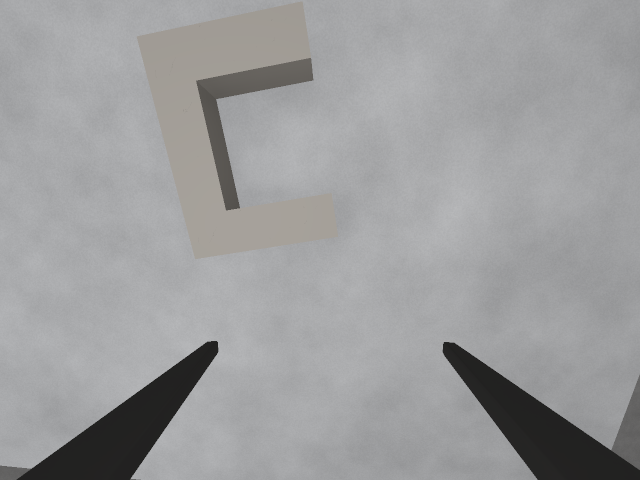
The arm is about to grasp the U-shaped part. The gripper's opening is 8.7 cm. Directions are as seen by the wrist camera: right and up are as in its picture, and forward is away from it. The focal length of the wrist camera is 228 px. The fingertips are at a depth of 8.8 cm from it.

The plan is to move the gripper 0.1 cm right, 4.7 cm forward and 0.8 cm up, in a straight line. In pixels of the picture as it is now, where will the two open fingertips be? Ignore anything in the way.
[255, 296] and [402, 296]

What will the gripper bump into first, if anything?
The table

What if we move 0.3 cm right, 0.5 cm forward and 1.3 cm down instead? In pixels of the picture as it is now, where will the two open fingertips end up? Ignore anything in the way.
[231, 371] and [443, 372]

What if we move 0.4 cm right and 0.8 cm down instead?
[228, 367] and [453, 369]

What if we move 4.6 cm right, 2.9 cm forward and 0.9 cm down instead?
[330, 337] and [502, 338]

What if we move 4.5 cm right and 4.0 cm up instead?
[332, 243] and [560, 242]

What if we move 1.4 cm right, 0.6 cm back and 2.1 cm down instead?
[249, 411] and [491, 414]

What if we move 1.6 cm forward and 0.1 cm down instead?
[233, 333] and [423, 334]

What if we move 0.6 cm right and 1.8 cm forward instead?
[248, 328] and [434, 328]

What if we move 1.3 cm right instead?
[251, 346] and [477, 347]
